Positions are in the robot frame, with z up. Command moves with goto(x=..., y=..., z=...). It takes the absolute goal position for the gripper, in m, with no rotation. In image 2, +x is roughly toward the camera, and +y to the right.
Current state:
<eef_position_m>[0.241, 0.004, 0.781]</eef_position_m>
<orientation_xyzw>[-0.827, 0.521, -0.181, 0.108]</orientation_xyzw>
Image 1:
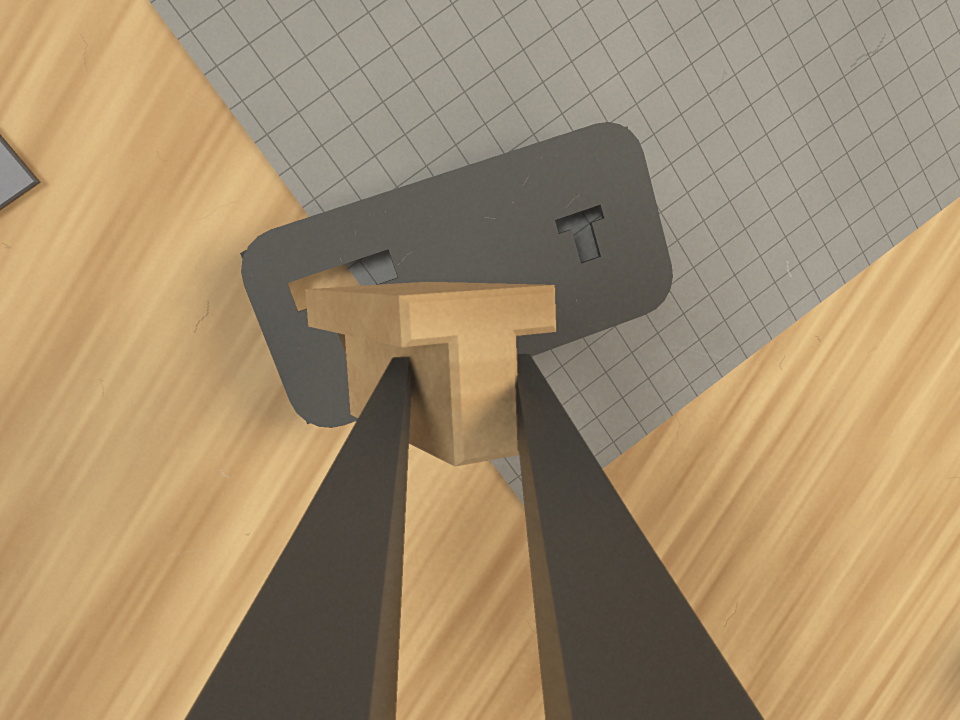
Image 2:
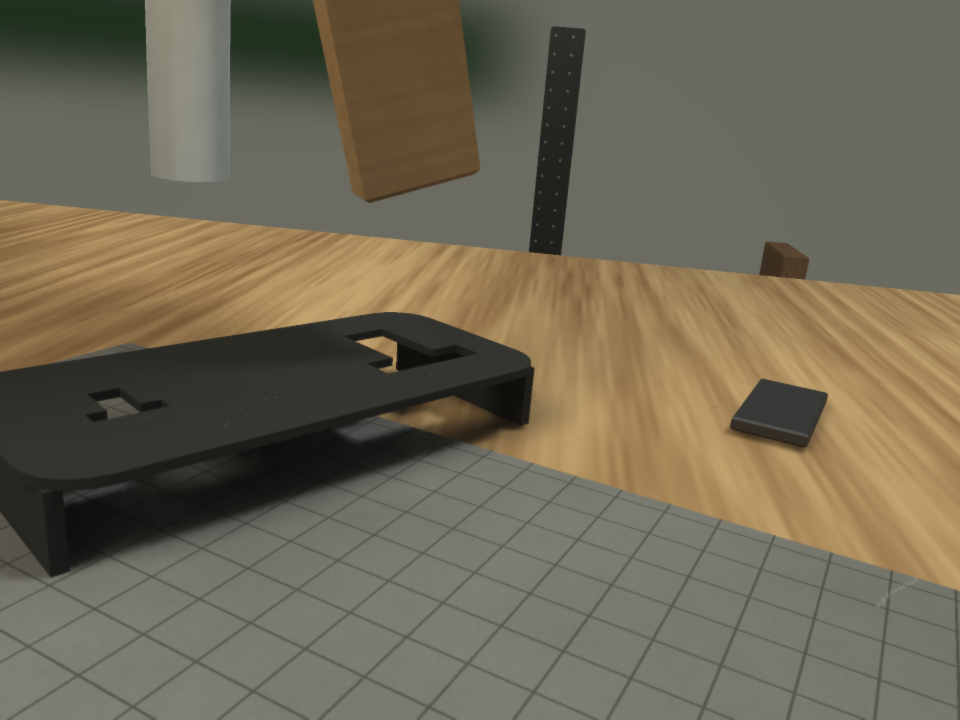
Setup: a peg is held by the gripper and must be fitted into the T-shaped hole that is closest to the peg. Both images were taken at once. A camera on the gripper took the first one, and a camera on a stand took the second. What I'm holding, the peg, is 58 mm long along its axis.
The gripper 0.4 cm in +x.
goto(x=0.245, y=0.004, z=0.781)
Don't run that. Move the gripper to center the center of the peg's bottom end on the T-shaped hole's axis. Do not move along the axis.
goto(x=0.243, y=0.005, z=0.781)
